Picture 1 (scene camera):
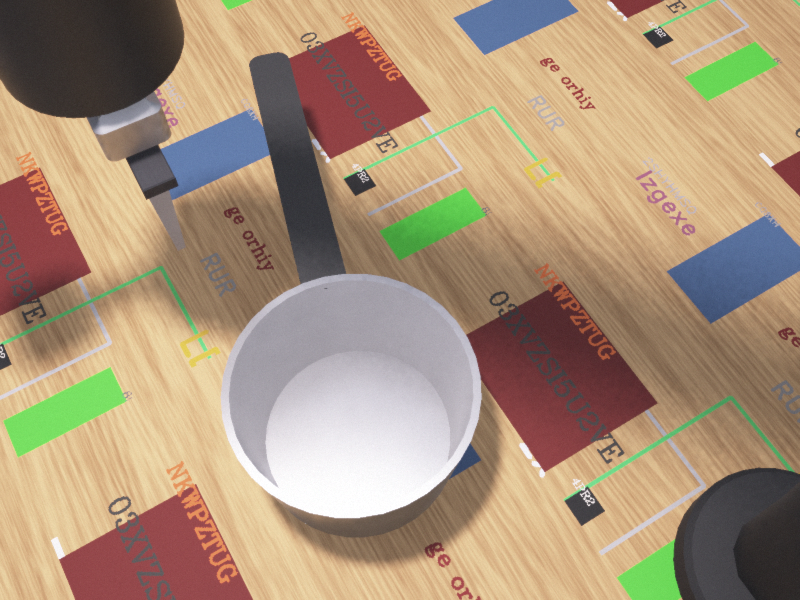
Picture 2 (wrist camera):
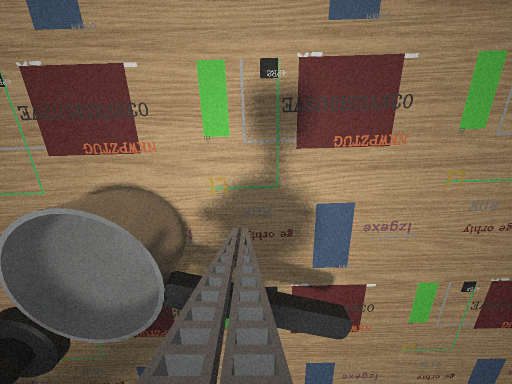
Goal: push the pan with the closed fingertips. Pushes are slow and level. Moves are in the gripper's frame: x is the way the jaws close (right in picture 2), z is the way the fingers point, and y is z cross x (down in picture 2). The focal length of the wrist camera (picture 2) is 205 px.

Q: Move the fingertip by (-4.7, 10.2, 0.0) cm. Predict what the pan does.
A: It slides, and turns clockwise by about 40° (seen from above).

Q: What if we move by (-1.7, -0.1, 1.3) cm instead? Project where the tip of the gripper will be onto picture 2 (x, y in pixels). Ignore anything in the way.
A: (217, 220)

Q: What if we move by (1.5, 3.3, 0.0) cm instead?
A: (262, 271)

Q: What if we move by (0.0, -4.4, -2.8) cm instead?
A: (234, 177)

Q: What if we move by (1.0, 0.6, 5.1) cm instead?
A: (254, 209)
